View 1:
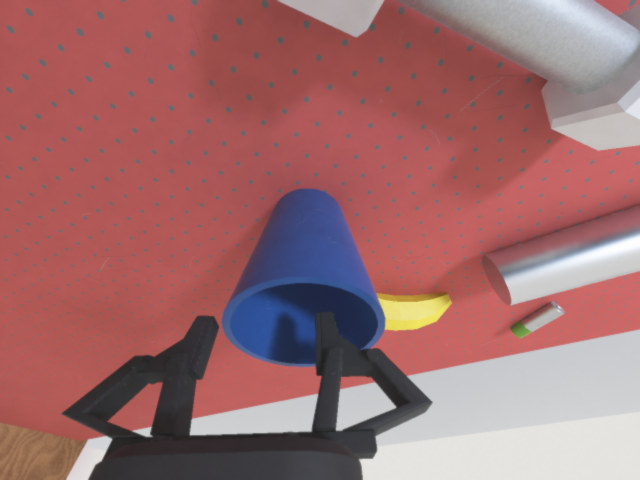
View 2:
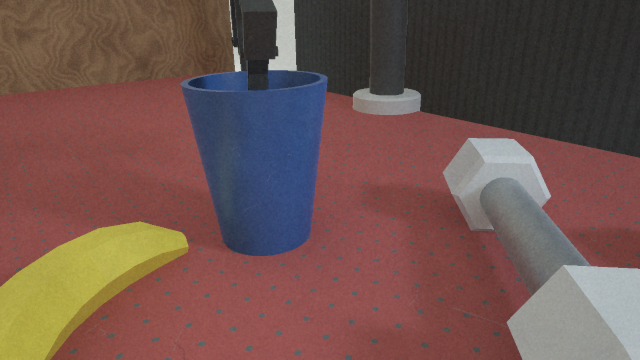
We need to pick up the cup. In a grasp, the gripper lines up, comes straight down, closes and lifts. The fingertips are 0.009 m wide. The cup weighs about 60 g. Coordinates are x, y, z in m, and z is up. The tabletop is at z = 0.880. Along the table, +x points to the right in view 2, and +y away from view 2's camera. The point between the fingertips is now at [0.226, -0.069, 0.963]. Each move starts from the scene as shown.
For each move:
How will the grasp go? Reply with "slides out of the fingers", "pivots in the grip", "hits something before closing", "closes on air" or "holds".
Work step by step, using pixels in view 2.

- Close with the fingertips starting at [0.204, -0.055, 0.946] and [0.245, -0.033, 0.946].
Open fingertips: [222, 110] and [292, 102]
Their height above the table: 0.066 m
Way in: a finger hits the cup at [216, 73].
Answer: hits something before closing

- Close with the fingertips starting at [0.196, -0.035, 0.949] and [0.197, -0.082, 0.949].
Open fingertips: [217, 100] and [198, 117]
Their height above the table: 0.069 m
Way in: a finger hits the cup at [192, 80].
Answer: hits something before closing
